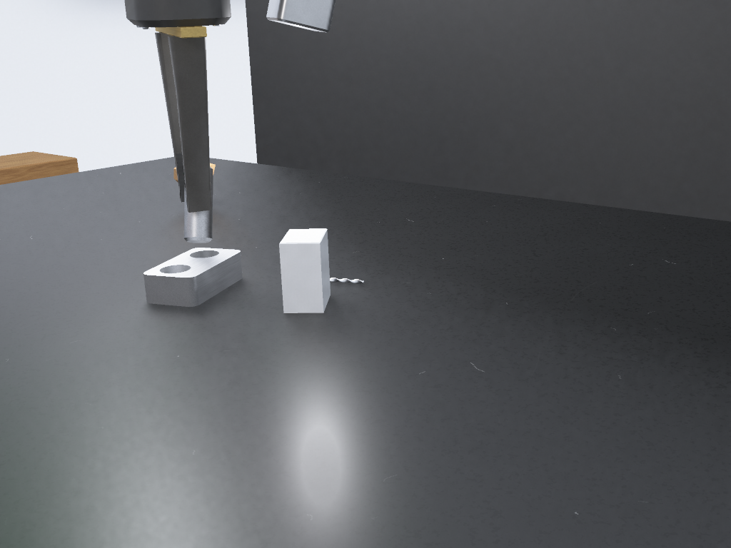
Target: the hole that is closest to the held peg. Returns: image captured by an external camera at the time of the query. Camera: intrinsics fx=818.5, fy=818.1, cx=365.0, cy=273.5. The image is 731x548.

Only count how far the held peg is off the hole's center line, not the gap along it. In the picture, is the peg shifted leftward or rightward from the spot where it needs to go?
It's shifted leftward.
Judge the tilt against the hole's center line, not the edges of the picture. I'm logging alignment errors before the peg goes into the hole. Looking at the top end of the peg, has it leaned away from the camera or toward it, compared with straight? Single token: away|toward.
away
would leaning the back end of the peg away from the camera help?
no
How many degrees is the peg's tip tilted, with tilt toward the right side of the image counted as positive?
-6°
